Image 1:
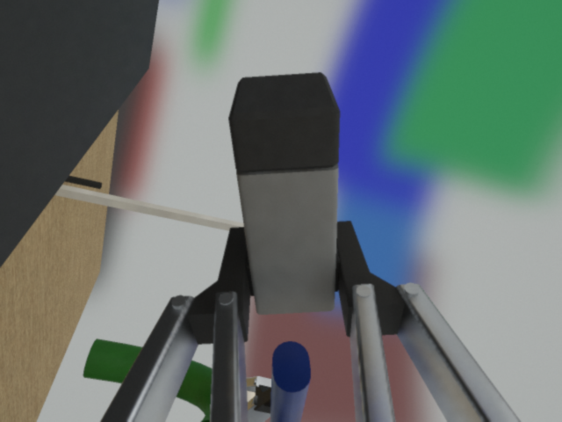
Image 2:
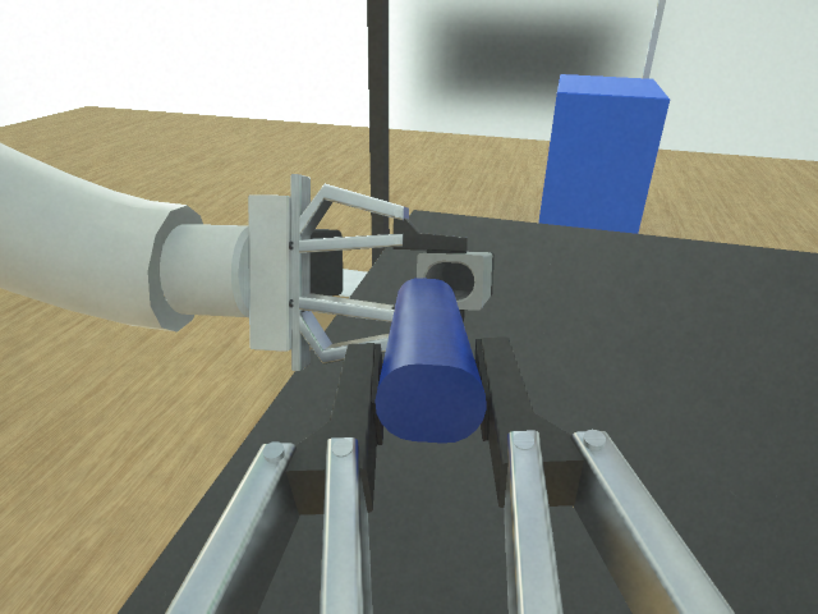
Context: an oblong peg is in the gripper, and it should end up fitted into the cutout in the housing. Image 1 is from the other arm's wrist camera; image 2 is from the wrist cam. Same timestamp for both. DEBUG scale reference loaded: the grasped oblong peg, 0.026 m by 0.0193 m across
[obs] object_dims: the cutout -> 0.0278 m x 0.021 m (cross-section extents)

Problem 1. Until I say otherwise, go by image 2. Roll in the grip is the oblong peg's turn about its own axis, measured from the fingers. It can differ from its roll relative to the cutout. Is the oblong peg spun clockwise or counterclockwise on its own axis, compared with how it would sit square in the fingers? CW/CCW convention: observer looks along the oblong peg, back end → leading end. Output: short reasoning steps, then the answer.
Across its leading end, its midline runs from x=397, y=297 to x=454, y=301
Square in the fingers, that would run from x=397, y=301 to x=454, y=298
So it's rolled about 6° clockwise
Final answer: clockwise

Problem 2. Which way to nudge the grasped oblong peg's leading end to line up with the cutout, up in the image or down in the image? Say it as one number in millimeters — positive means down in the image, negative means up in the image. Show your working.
Leading end at x=425, y=299, cutout at x=449, y=281
Gap along the axis ≈ 60.2 mm
Pushed straight in, it lands at x=446, y=288
Its miss has a component of 6.5 px down in the image
Scale that way ≈ 1.8 px/mm
Offset = 6.5 / 1.8 = 3.6 mm
Final answer: -3.6

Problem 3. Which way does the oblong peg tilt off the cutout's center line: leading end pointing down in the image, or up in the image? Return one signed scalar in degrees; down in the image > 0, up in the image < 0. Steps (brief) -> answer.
Leading end at x=425, y=299
50 mm back along its center line: x=427, y=327
If it were straight, that would be at x=399, y=314
The difference has a component of 12.5 px down in the image
At about 2.74 px/mm, that's 12.5 / 2.74 = 4.6 mm
Its back end leans asin(4.6 / 50) = 5° that way, so its leading end points up in the image
Final answer: -5

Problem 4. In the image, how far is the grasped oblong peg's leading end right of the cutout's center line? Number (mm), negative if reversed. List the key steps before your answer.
Leading end at x=425, y=299, cutout at x=449, y=281
Gap along the axis ≈ 60.2 mm
Pushed straight in, it lands at x=446, y=288
Its miss has a component of 2.3 px left
Scale that way ≈ 1.79 px/mm
Offset = 2.3 / 1.79 = 1.3 mm
Final answer: -1.3

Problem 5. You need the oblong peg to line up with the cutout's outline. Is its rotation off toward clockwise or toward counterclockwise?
It's off toward clockwise.

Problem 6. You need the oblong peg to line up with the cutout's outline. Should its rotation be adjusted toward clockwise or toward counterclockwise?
It should be adjusted toward counterclockwise.

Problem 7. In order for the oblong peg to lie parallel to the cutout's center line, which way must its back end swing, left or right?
left

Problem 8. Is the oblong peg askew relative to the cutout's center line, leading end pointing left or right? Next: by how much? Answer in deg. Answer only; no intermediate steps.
left, 12°
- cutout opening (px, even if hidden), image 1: x=293, y=278
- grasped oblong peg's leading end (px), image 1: x=291, y=365
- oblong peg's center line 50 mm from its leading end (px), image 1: x=287, y=398
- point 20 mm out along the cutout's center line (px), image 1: x=295, y=310
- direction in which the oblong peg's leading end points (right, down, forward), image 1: [0.03, -0.69, -0.72]
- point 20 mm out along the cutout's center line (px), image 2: x=443, y=284
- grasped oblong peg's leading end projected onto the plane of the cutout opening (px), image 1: x=284, y=280

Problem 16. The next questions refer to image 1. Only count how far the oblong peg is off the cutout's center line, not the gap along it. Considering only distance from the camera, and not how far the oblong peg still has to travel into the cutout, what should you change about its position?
Move it farther from the camera
